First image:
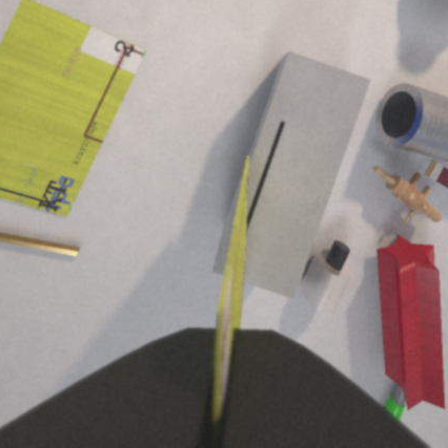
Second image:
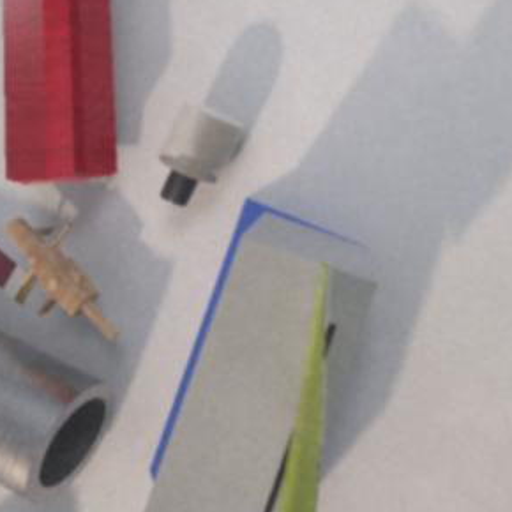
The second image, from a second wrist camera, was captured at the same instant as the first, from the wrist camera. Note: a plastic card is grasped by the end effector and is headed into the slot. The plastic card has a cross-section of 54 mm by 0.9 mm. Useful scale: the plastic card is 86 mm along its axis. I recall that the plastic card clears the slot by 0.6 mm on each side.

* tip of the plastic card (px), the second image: (321, 372)
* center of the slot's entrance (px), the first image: (261, 184)
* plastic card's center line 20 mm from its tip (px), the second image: (316, 417)
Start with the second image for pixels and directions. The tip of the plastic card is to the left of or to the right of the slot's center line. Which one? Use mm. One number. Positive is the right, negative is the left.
4.2
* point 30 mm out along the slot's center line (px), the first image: (260, 217)
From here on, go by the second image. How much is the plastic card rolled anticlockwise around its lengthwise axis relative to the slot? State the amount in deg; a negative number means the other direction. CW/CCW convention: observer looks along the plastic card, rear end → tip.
17
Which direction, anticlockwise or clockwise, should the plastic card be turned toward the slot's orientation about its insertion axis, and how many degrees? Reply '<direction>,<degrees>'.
clockwise,17
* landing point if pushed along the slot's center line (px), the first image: (245, 220)
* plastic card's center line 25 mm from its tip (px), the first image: (241, 256)
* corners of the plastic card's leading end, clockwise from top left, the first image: (246, 159), (249, 159), (244, 284), (242, 284)
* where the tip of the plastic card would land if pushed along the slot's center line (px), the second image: (321, 370)
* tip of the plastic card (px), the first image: (245, 221)
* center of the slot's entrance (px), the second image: (295, 432)
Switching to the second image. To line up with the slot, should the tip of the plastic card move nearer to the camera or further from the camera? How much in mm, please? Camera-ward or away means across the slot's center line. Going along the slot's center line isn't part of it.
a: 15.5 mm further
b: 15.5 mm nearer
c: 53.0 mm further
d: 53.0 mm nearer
a
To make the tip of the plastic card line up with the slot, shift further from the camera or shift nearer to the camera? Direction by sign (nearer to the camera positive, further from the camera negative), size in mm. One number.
-15.5
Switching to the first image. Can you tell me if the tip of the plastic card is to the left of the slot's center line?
yes
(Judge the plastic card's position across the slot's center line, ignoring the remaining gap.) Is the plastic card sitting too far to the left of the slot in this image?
Yes
